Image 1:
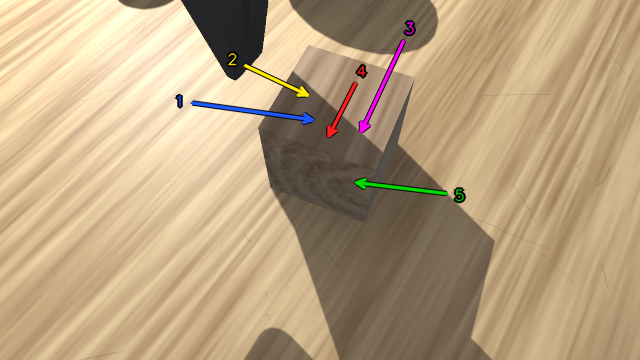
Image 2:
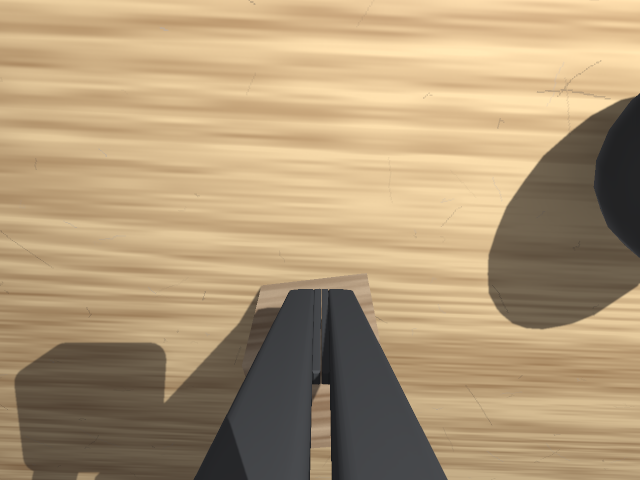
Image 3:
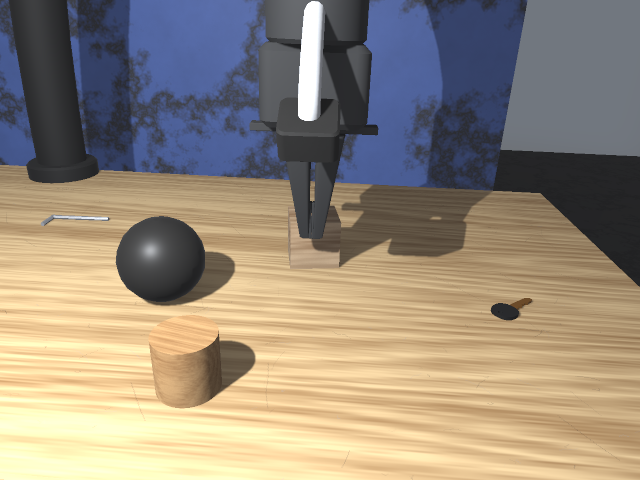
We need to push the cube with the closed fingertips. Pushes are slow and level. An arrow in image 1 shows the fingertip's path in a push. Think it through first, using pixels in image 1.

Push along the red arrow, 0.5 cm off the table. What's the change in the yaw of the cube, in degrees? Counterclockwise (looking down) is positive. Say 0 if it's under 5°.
Center of mass: [337, 136]
Path: [355, 83] to [328, 135]
Looking along the push, its line passes 0.8 cm right of the center of mass.
Pushing on the right turns it counterclockwise.
Answer: 14
